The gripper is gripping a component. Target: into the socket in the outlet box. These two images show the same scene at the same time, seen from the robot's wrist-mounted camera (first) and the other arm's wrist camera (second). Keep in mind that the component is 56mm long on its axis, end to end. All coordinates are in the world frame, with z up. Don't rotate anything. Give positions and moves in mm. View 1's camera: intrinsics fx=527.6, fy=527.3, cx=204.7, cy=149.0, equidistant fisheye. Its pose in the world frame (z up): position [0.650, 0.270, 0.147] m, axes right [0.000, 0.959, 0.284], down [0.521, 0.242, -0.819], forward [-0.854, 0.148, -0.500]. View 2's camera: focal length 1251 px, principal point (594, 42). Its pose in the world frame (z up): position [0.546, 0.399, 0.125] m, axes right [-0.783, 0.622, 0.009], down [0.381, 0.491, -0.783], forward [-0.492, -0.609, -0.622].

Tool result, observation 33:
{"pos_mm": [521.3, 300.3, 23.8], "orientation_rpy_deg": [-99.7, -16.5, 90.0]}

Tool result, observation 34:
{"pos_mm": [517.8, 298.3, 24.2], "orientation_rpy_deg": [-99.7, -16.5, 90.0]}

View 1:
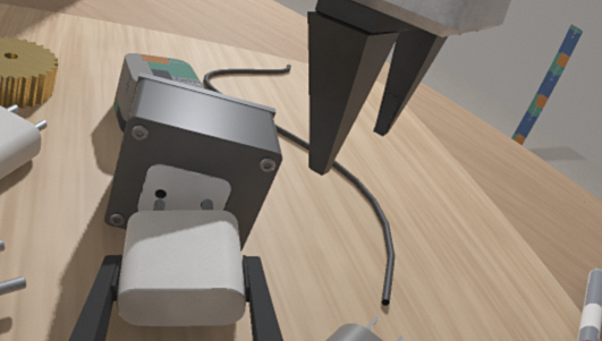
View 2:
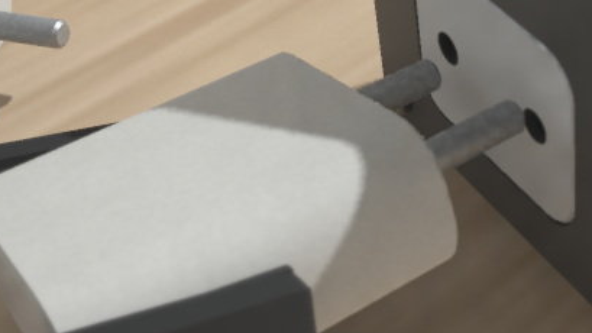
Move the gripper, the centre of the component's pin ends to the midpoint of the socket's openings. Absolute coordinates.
[515.4, 298.3, 24.0]
